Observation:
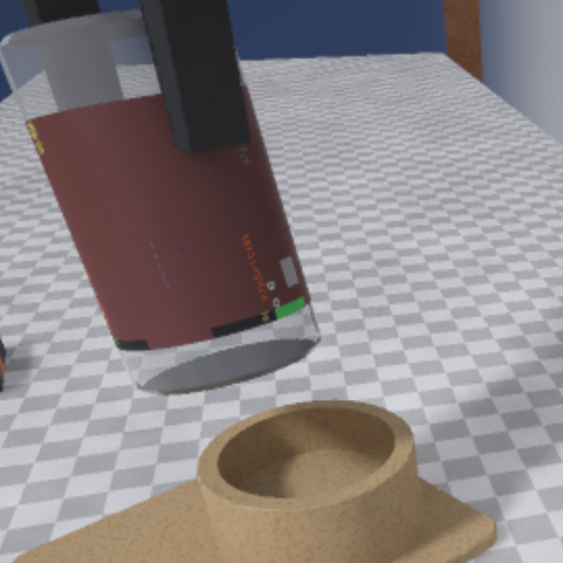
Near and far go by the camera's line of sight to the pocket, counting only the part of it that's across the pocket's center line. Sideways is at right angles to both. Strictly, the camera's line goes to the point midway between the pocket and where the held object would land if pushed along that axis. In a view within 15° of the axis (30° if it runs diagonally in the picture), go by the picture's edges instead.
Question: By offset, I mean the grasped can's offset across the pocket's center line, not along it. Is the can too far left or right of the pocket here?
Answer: left

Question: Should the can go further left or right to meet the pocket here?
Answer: right

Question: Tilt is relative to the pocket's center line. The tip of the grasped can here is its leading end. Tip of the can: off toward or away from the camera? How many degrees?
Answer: Toward, 11.9°

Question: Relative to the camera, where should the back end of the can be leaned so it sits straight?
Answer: Toward the camera

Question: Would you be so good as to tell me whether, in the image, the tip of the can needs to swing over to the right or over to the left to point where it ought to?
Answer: It needs to swing 5.6° over to the left.

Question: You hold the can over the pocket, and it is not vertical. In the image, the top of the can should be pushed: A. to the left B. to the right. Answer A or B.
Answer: B
